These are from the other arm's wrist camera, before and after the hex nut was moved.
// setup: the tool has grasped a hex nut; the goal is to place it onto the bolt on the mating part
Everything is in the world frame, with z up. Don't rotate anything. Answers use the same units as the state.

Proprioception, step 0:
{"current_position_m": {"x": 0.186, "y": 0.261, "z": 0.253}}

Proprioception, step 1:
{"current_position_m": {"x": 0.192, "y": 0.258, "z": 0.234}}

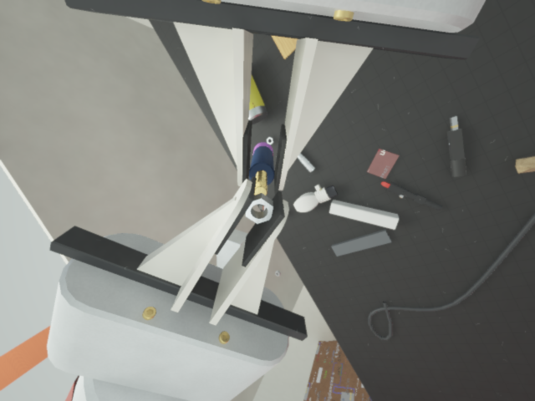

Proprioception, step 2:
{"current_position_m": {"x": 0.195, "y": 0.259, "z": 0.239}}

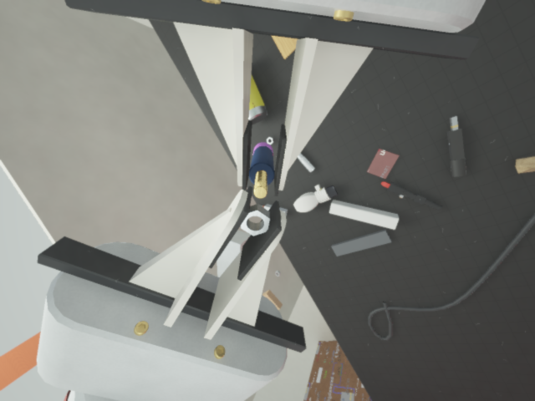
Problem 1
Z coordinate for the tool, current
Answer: 0.239 m
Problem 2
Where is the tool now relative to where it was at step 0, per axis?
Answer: {"x": 0.009, "y": -0.002, "z": -0.014}
